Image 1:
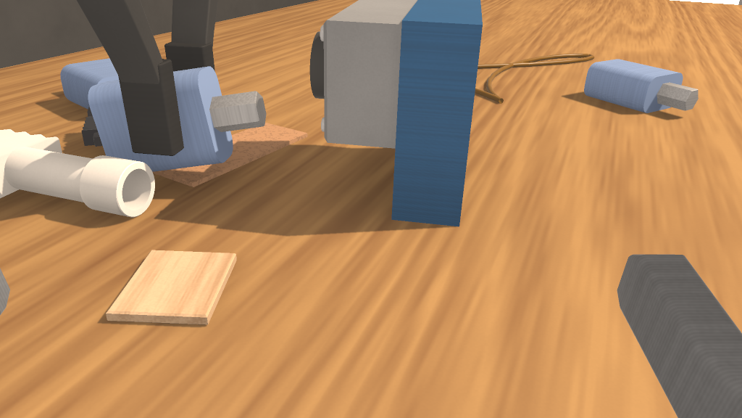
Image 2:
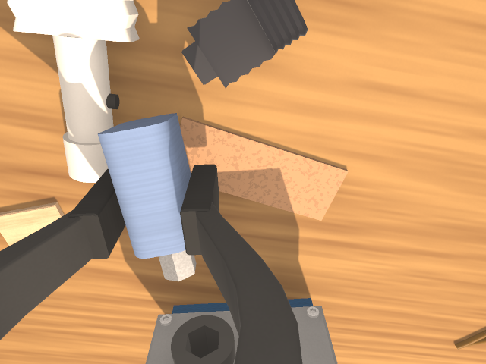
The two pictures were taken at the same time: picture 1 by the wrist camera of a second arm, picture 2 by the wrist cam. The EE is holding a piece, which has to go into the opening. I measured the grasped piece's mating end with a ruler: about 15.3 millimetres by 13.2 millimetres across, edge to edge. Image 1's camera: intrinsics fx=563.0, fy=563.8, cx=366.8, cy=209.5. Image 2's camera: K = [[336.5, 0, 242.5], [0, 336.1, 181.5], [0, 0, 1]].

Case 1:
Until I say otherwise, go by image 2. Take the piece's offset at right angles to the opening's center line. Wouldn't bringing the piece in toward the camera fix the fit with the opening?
Yes
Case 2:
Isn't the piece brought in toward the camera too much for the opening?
No
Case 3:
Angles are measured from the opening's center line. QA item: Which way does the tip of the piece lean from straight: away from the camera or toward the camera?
The tip leans 11.6° toward the camera.
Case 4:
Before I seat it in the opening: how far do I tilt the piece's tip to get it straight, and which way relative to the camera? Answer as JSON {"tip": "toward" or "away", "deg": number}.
{"tip": "away", "deg": 11.6}
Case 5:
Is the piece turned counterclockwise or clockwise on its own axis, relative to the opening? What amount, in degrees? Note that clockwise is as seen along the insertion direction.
3.7° counterclockwise
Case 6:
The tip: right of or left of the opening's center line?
left
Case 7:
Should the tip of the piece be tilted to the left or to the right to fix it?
The tip should be tilted to the left.
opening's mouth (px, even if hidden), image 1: (318, 65)
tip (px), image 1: (261, 108)
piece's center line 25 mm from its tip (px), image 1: (204, 116)
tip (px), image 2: (181, 272)
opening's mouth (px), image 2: (202, 341)
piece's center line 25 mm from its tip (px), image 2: (167, 221)
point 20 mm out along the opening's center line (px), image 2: (196, 307)
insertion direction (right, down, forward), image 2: [0.06, 0.88, 0.47]
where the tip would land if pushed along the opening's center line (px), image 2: (188, 308)
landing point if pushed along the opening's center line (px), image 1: (313, 112)
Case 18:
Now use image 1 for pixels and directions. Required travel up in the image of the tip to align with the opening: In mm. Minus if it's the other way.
19.5
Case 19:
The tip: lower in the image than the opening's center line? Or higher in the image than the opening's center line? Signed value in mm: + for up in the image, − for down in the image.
-19.5
